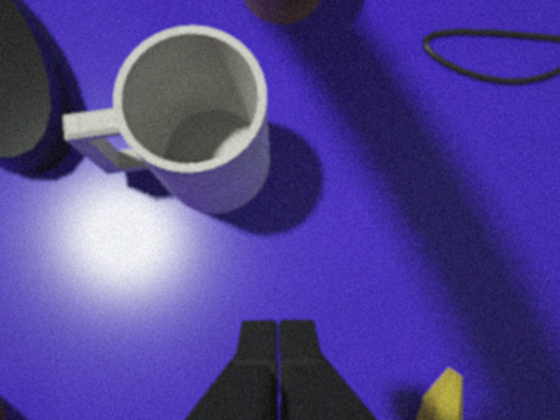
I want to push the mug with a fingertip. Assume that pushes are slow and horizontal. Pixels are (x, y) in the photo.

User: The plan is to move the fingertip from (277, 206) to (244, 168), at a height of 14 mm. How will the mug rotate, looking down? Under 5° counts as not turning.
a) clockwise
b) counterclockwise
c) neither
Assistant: b
